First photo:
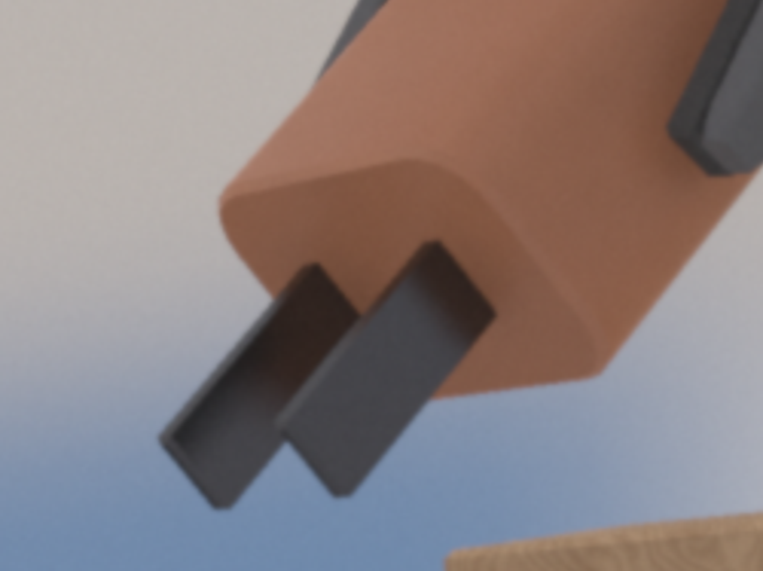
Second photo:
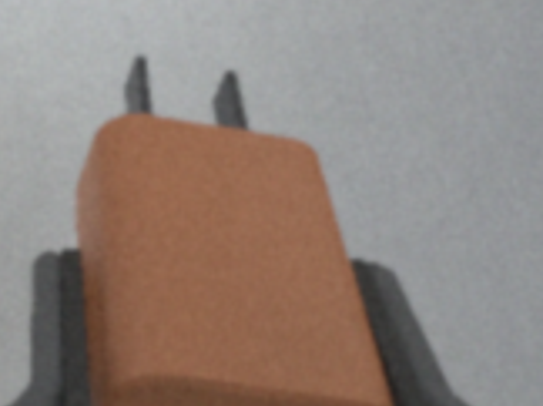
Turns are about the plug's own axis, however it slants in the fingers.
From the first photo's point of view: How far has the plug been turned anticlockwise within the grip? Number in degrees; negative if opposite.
10
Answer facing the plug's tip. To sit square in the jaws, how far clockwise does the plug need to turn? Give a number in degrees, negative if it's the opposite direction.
10
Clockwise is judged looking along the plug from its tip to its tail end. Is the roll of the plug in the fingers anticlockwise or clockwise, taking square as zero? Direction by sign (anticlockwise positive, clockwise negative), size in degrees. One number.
10
